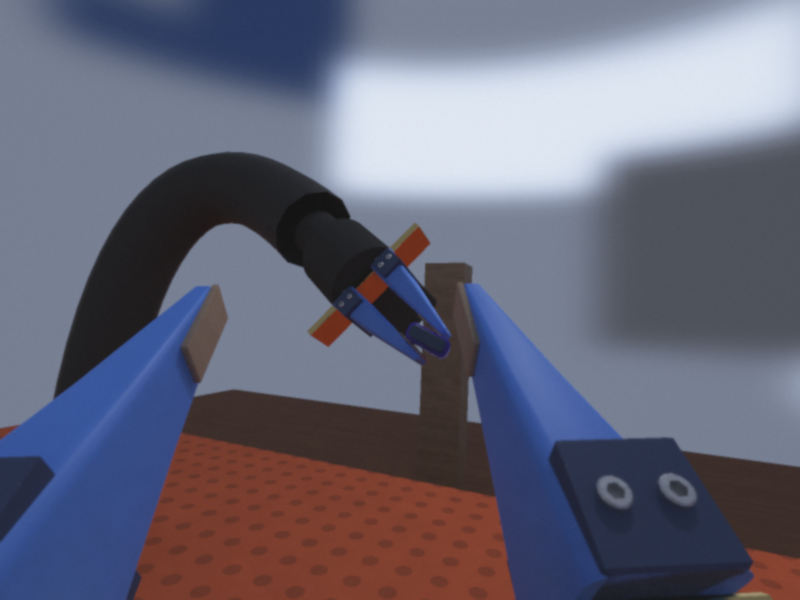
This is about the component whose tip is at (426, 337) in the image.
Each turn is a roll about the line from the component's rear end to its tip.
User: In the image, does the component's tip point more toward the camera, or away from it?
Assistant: toward
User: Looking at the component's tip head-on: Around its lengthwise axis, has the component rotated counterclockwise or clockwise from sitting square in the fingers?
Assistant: counterclockwise
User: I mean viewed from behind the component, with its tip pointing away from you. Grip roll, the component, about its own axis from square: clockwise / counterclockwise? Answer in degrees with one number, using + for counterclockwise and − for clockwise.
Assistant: -15
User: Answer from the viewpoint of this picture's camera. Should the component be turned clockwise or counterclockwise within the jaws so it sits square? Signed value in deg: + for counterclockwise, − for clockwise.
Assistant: -15
